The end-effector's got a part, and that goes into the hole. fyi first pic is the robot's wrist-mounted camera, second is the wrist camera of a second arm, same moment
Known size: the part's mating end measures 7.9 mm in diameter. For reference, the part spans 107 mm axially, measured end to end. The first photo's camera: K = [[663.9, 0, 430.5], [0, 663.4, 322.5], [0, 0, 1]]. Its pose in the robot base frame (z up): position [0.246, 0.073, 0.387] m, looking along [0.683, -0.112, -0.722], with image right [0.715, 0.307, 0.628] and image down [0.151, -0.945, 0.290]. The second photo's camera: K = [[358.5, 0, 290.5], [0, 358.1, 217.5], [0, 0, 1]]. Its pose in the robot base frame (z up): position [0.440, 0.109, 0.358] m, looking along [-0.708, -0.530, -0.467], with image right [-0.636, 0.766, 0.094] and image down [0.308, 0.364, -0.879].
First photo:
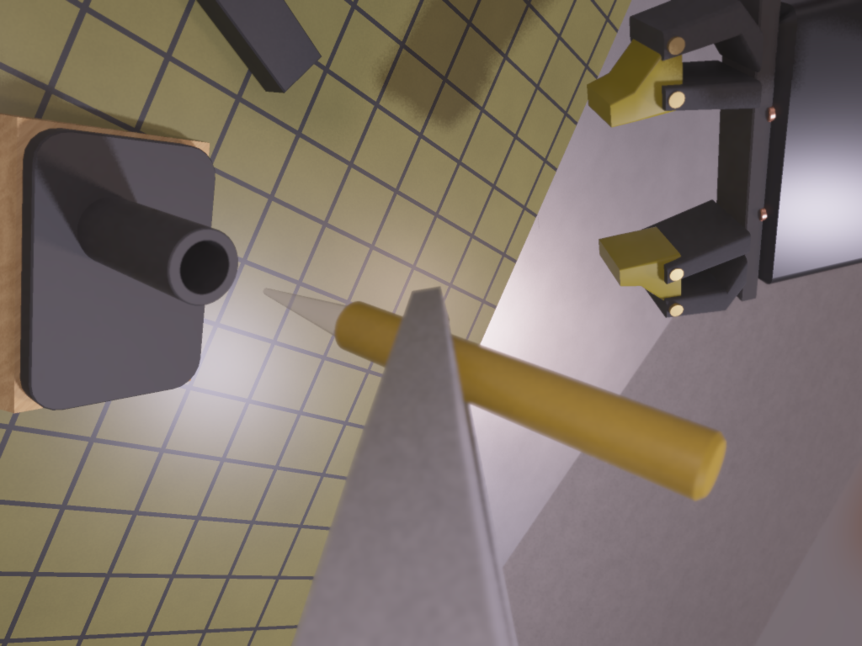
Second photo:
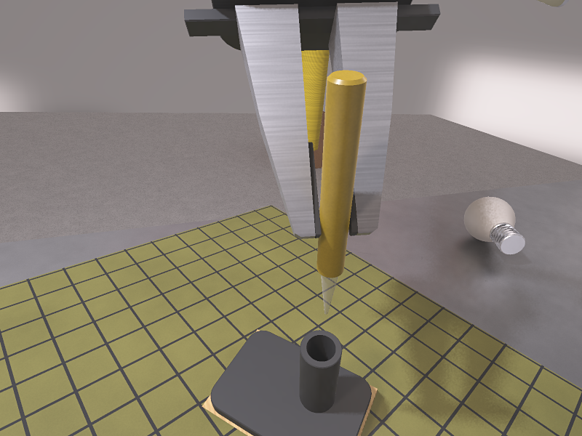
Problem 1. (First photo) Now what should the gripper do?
It's lined up and straight, so guide it straight in.
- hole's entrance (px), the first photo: (205, 267)
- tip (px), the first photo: (265, 291)
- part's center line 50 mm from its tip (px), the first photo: (423, 353)
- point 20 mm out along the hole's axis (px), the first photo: (251, 285)
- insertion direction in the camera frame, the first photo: [-0.77, -0.28, 0.57]
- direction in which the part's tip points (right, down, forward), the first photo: [-0.77, -0.28, 0.57]
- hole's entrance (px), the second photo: (321, 347)
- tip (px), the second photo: (326, 313)
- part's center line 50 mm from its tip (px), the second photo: (333, 231)
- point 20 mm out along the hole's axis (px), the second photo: (323, 324)
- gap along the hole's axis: 27 mm
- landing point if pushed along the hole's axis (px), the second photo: (323, 346)
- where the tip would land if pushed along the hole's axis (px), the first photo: (200, 265)
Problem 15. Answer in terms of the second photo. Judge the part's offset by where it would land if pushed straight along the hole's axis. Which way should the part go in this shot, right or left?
It should go left.
